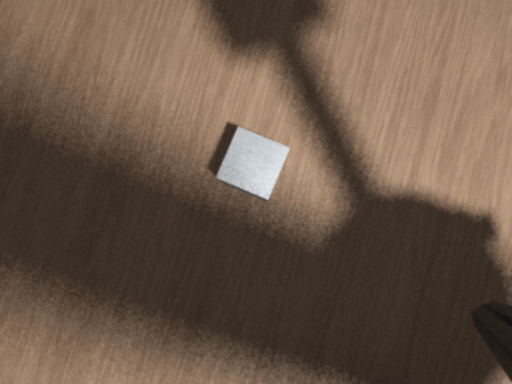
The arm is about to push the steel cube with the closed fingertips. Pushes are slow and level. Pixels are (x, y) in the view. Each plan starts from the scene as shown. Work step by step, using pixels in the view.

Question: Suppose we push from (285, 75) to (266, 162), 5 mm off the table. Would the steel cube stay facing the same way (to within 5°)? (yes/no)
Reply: Center of mass: (253, 166)
Looking along the push, its line passes 7 mm left of the center of mass.
Pushing on the left turns it clockwise.
Answer: no

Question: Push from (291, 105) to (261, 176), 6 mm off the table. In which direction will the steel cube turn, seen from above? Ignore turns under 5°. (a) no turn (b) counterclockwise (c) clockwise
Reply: Center of mass: (253, 166)
Looking along the push, its line passes 5 mm left of the center of mass.
Pushing on the left turns it clockwise.
Answer: c

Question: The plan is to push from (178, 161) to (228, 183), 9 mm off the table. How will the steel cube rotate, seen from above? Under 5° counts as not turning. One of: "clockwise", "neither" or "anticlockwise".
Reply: Center of mass: (253, 166)
Looking along the push, its line passes 13 mm right of the center of mass.
Pushing on the right turns it counterclockwise.
Answer: anticlockwise
